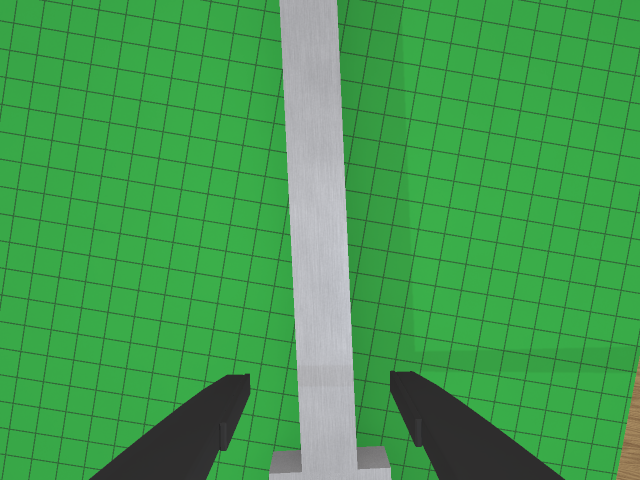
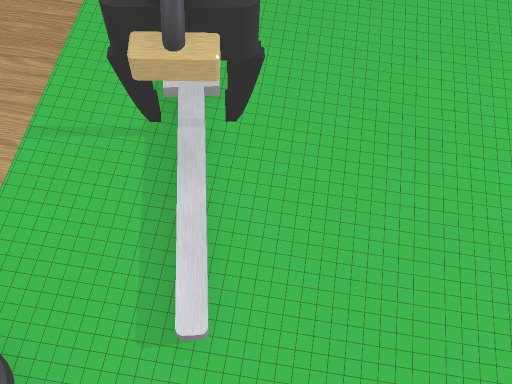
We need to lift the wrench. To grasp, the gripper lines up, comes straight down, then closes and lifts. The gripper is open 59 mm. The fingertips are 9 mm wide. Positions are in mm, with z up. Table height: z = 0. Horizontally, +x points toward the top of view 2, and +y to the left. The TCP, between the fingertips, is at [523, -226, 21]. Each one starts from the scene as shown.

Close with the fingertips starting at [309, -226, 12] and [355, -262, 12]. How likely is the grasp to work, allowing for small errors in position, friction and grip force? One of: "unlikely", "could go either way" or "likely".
unlikely

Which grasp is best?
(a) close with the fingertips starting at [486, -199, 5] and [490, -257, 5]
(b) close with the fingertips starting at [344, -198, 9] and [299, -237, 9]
(a)

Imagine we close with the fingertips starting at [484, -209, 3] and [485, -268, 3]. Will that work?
Yes.
